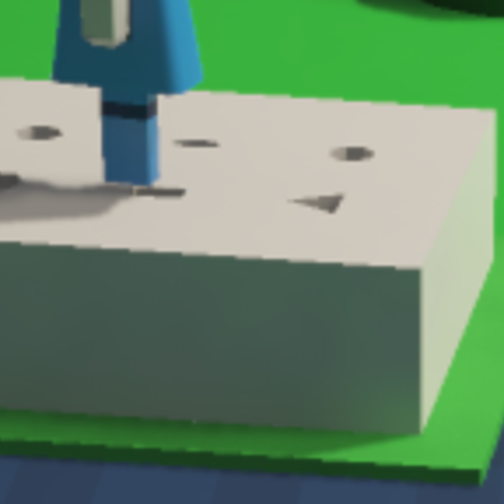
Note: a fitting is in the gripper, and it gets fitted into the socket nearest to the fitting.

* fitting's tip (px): (131,179)
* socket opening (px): (158,191)
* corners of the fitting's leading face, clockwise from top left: (104,181), (114,173), (159,178), (149,186)
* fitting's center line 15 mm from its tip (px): (128,103)
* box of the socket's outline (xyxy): [129, 185, 187, 198]
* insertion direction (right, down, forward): [-0.06, 0.92, 0.40]
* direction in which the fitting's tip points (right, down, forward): [-0.06, 0.92, 0.40]
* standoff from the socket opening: 1.9 mm
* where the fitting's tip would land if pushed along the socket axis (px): (132,189)
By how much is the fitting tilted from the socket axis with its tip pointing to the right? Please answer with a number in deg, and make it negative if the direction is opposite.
0
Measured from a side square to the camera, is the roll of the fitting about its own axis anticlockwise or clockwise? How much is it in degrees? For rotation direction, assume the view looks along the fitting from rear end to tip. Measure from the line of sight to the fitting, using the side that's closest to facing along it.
Can't tell exactly from this view: probably between 34 degrees clockwise and 2 degrees clockwise. A closer look or another angle would help.
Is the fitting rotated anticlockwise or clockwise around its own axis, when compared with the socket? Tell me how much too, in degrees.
Hard to tell from this view: somewhere between 19 degrees clockwise and 14 degrees anticlockwise. I'd look again from closer, or from another side.
